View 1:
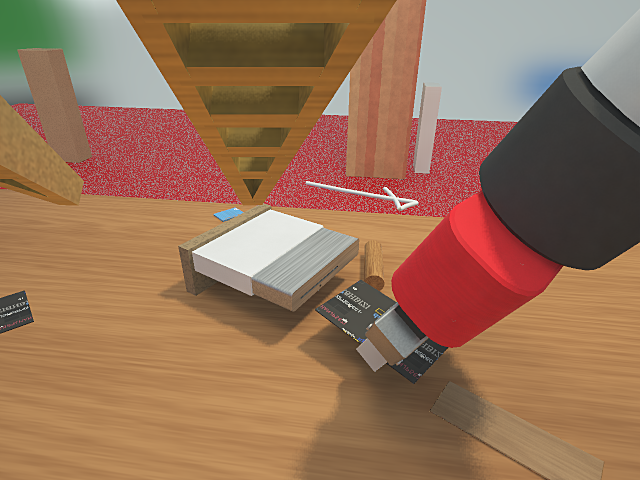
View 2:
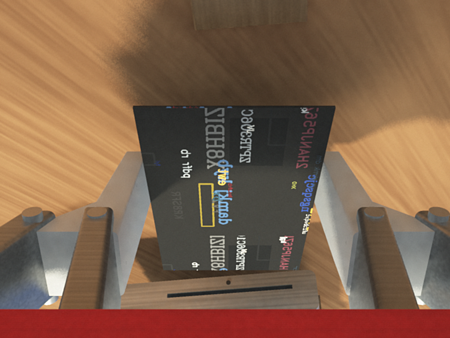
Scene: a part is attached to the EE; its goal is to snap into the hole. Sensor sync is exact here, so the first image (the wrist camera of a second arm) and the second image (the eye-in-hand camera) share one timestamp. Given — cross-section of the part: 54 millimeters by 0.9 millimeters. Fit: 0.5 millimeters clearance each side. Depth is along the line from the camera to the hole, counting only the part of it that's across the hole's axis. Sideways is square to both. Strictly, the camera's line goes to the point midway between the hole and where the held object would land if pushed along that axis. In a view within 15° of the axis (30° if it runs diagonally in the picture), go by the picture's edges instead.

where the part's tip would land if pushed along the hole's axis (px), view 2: [238, 287]
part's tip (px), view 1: [338, 293]
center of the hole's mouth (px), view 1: [320, 281]
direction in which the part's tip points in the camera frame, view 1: [-0.72, -0.44, 0.54]
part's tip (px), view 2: [231, 269]
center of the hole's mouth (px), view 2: [228, 291]
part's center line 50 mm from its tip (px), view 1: [391, 329]
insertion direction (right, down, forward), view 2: [0.18, 0.56, 0.81]

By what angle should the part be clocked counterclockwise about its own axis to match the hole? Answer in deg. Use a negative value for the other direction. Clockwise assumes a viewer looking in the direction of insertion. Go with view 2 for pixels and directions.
0
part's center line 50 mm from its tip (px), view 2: [232, 191]

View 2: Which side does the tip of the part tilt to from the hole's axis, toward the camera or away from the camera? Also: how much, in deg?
toward, 2°
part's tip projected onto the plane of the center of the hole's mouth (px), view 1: [317, 285]
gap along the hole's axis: 20 mm
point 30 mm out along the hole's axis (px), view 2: [215, 263]

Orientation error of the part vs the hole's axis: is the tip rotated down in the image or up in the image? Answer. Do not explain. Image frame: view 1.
up

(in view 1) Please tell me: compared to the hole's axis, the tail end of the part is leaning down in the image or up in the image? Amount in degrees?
down, 12°
